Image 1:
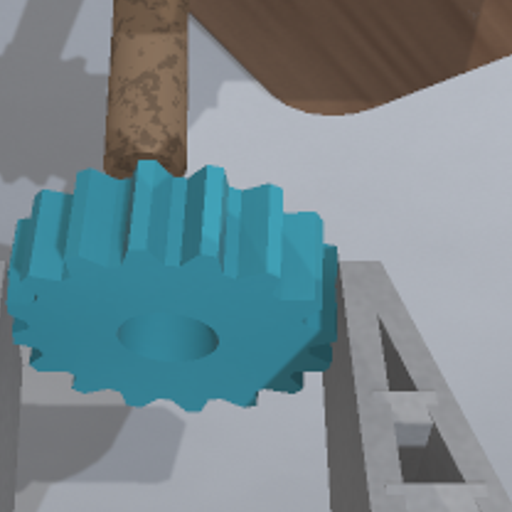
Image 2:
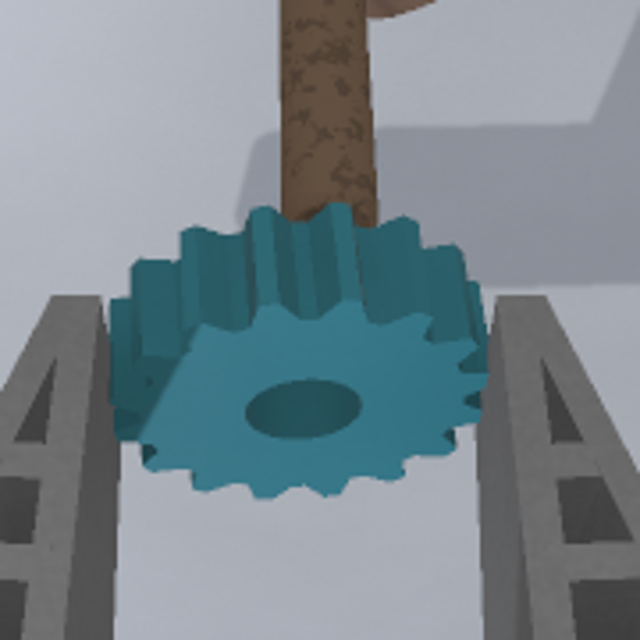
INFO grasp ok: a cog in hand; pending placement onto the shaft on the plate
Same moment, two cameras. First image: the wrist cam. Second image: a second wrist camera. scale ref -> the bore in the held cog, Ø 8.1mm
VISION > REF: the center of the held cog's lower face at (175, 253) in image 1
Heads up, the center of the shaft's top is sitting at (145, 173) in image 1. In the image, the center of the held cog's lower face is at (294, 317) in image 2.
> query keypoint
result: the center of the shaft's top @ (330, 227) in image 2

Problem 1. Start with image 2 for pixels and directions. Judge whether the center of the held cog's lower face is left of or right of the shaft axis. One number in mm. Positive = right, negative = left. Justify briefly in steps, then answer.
Leading end at (294, 317), shaft at (330, 227)
Gap along the axis ≈ 7.9 mm
Pushed straight on, it lands at (293, 226)
Its miss has a component of 37.4 px left
Scale that way ≈ 13.49 px/mm
Offset = 37.4 / 13.49 = 2.8 mm
So: -2.8
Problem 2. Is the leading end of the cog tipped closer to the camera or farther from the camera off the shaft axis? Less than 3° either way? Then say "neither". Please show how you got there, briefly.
If it were straight, the cog would be seen about 58° from end-on
It's seen about 56° from end-on
Its rear end leans 58 - 56 = 2° closer to the camera, so its leading end points farther from the camera
So: neither
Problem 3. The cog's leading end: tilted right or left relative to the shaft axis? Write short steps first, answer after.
Leading end at (294, 317)
10 mm back along its center line: (306, 438)
If it were straight, that would be at (297, 440)
The difference has a component of 9.4 px right
At about 14.77 px/mm, that's 9.4 / 14.77 = 0.6 mm
Its rear end leans asin(0.6 / 10) = 3° that way, so its leading end points left
So: left
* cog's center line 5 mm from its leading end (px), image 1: (170, 306)
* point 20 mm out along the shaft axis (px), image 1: (137, 385)
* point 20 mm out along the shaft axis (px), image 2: (338, 468)
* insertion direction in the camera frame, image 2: [-0.02, -0.74, 0.67]
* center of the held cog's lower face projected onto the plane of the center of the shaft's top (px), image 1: (177, 174)
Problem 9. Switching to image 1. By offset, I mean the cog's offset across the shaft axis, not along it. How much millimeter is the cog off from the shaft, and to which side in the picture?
2.8 mm to the right
